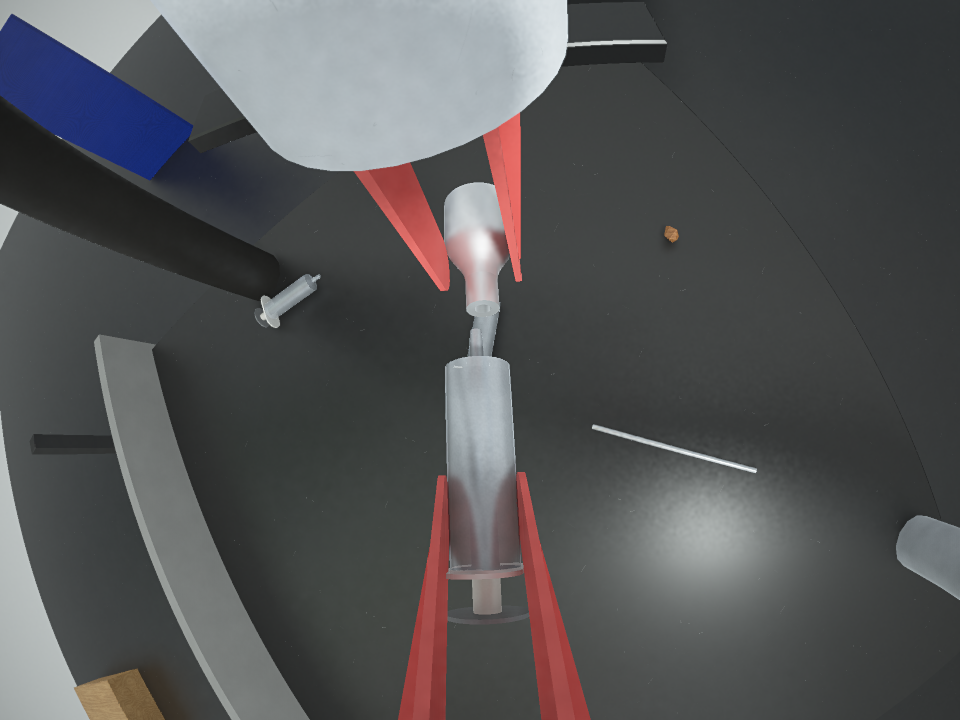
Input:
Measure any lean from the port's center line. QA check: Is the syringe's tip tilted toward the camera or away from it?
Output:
The tip is tilted 3° toward the camera.
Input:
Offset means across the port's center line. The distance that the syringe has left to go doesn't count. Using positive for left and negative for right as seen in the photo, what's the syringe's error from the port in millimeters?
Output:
+3.1 mm
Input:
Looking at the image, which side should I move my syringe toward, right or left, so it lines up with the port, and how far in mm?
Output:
Right, 3.1 mm
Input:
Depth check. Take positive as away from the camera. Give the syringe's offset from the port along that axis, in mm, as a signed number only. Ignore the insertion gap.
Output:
+4.5
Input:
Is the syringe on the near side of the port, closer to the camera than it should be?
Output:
No
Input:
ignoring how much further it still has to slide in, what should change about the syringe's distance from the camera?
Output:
make it closer
